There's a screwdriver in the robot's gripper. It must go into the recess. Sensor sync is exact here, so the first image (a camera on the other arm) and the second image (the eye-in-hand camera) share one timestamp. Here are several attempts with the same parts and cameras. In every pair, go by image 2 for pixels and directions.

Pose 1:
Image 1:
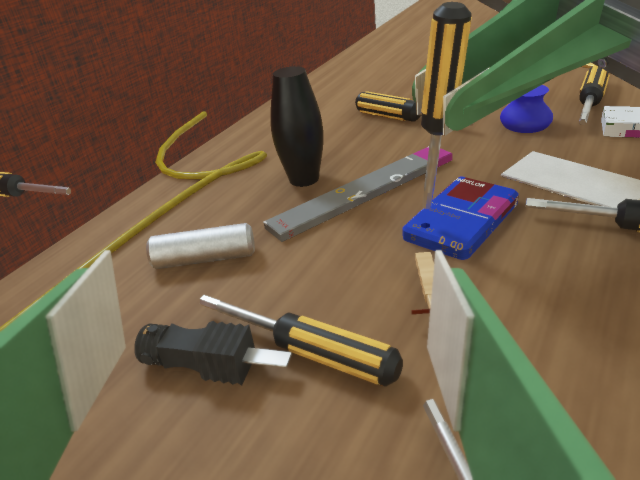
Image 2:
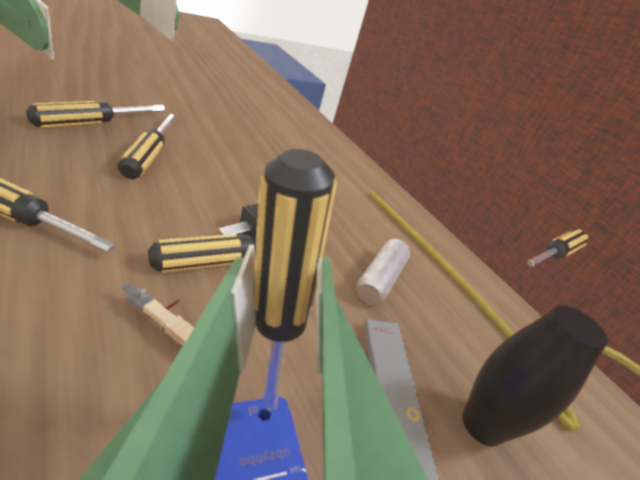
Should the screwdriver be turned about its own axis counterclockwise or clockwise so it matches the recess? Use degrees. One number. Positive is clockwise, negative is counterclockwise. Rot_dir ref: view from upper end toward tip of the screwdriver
-14

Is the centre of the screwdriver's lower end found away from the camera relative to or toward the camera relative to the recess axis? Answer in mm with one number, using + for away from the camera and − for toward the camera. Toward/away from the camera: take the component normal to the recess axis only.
-1

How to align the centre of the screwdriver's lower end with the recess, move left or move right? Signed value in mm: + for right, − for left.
-1

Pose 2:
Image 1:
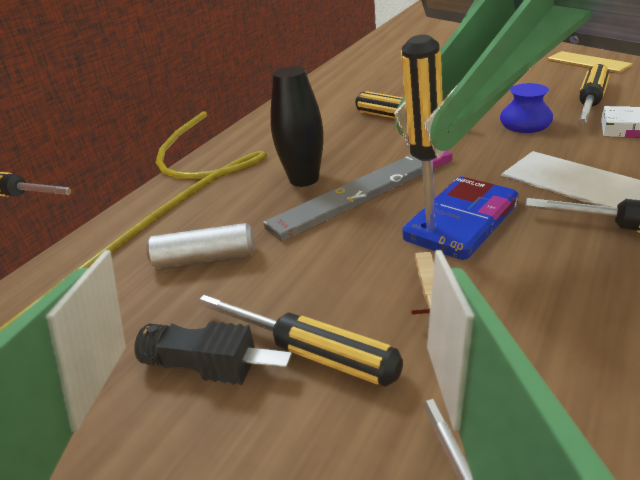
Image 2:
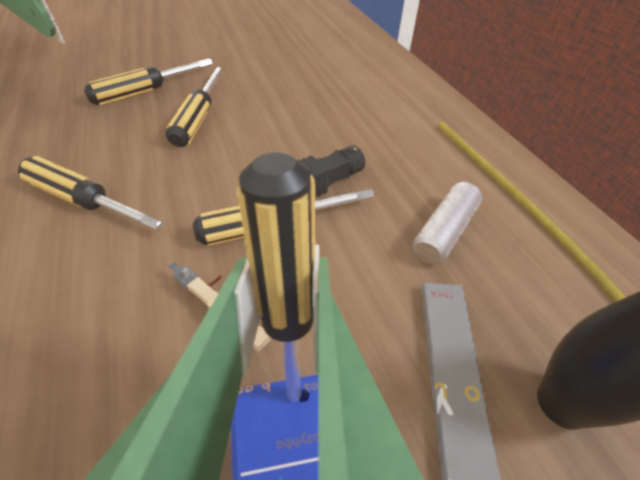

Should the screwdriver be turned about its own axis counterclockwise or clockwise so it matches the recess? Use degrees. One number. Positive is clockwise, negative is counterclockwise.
-1

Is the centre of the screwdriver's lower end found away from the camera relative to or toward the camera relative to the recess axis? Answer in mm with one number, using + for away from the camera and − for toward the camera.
0

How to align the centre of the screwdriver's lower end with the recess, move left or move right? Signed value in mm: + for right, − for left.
3

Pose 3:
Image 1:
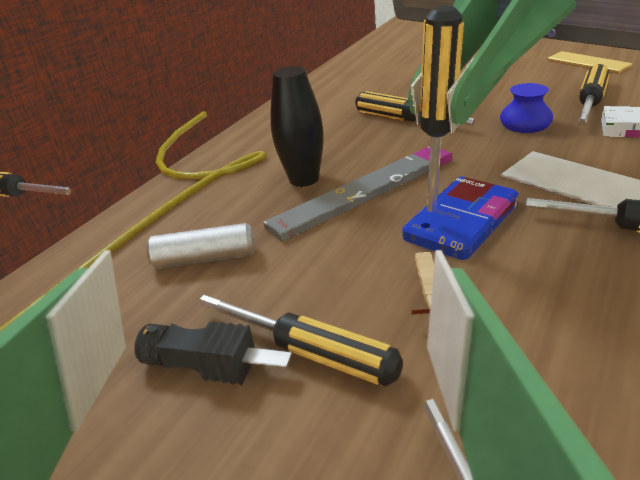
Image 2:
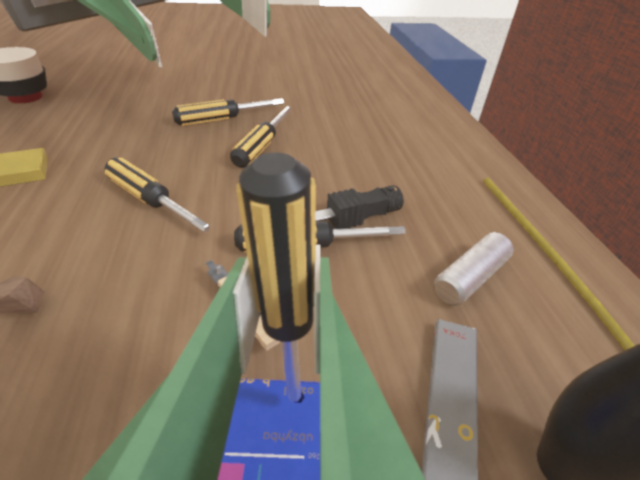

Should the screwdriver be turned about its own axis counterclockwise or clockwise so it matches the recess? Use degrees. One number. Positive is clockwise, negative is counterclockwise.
1

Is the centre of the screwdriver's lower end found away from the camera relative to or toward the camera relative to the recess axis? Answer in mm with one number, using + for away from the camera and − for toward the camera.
-4

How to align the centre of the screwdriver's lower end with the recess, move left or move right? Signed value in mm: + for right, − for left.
1

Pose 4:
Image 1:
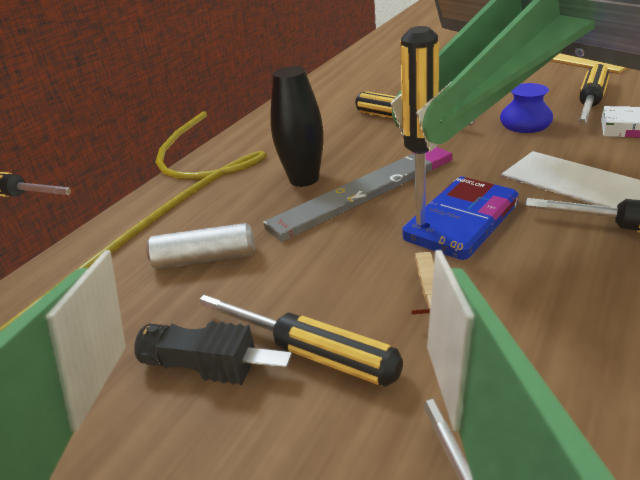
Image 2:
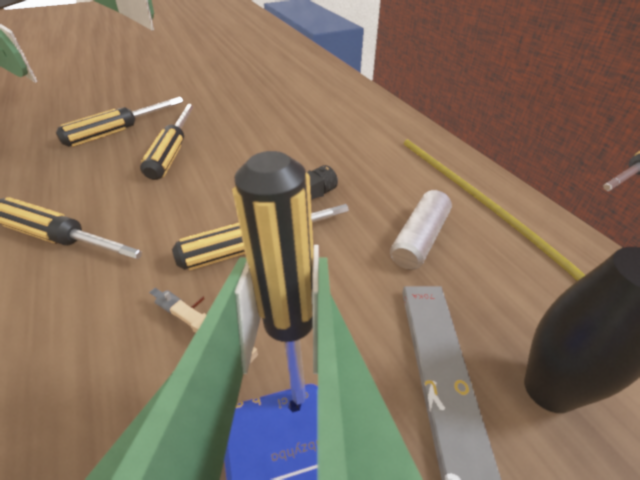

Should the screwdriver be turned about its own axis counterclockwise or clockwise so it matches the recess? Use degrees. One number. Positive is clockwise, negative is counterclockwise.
-1

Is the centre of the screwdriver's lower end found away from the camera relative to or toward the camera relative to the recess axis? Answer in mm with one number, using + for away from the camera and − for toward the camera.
2

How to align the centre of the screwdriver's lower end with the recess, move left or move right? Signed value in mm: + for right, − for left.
-2

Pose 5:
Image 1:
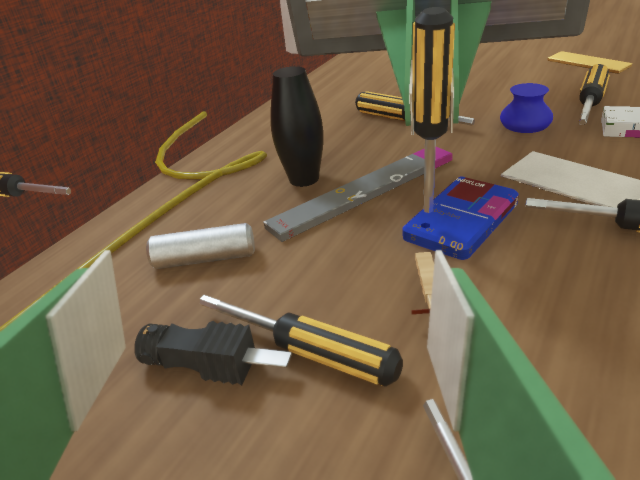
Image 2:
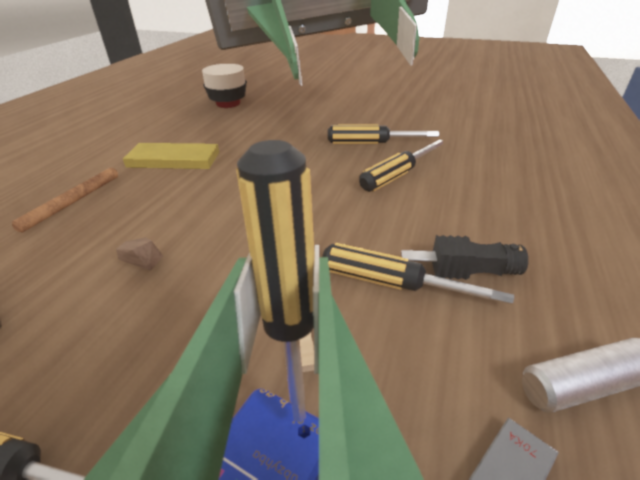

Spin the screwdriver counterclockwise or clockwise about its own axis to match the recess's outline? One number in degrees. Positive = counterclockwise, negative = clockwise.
-8

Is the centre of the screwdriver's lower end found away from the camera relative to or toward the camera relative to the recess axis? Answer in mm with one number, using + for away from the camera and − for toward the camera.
1

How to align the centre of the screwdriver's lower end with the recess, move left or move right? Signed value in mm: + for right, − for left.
1
